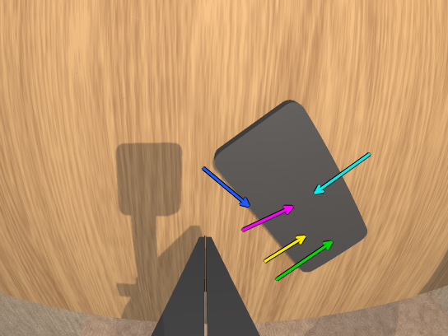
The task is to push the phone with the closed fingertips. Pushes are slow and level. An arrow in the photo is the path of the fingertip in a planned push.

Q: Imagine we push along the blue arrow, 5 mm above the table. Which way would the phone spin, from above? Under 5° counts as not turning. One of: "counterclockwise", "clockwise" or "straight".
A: straight
